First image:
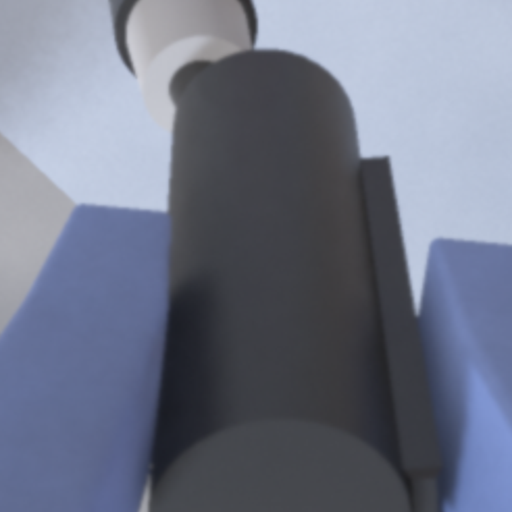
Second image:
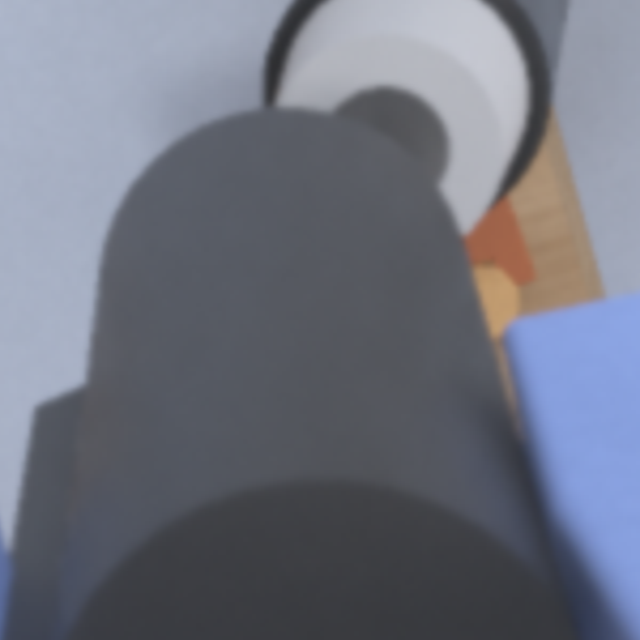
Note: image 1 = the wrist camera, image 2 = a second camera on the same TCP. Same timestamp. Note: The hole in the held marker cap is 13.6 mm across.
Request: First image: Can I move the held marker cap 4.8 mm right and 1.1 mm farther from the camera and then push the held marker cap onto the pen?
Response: No. That move goes the wrong way. Tilt the held marker cap's tail end 6 deg right and 3 deg farther from the camera, pivoting on its leading end. Move the held marker cap 4.8 mm left and 1.1 mm farther from the camera. Then slide it straight on.
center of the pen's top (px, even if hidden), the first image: (210, 129)
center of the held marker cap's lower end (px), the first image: (264, 130)
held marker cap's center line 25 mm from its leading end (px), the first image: (269, 273)
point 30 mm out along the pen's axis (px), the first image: (253, 309)
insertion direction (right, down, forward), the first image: [-0.16, -0.49, 0.86]
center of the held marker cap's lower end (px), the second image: (284, 287)
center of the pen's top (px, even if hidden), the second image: (370, 190)
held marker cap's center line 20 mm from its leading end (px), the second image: (294, 412)
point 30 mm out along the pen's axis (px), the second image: (304, 373)
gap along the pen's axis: 4.7 mm
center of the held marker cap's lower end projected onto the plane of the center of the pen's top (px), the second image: (294, 261)
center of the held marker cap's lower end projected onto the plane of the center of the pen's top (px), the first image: (257, 106)

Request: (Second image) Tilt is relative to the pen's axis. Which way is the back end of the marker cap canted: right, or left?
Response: It's canted right.
